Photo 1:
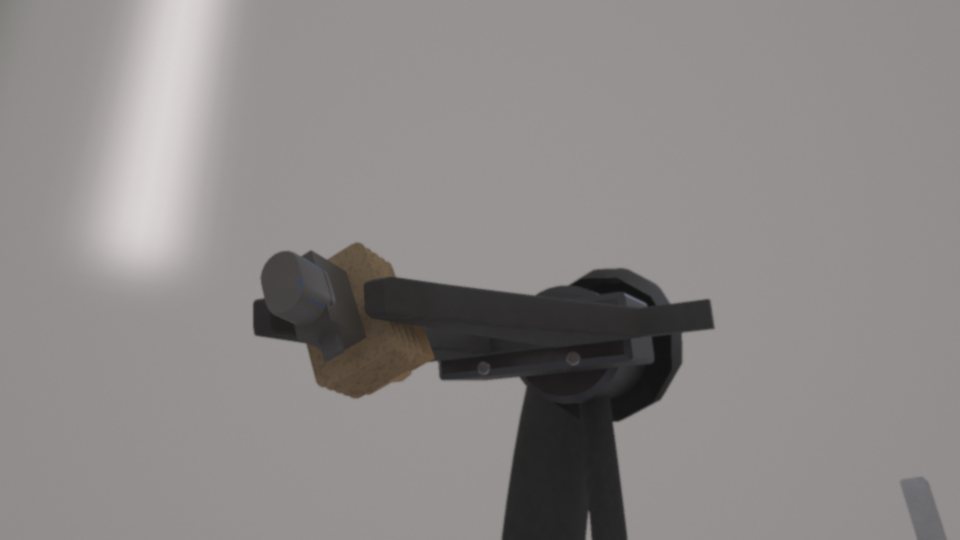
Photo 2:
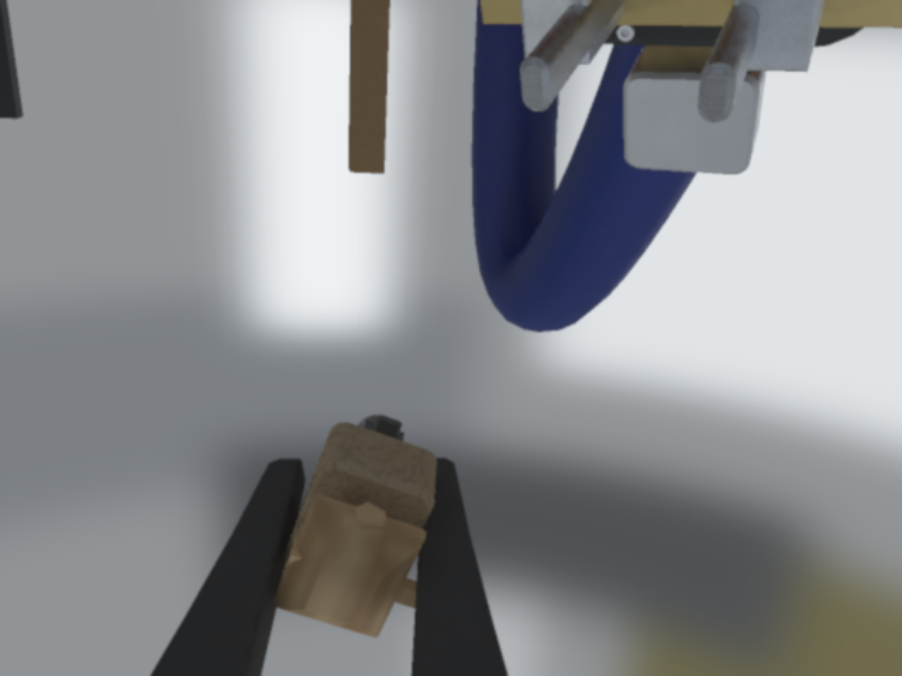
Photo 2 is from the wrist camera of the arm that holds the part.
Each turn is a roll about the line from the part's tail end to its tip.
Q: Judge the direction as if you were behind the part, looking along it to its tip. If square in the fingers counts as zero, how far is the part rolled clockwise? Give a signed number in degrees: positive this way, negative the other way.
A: 22.4
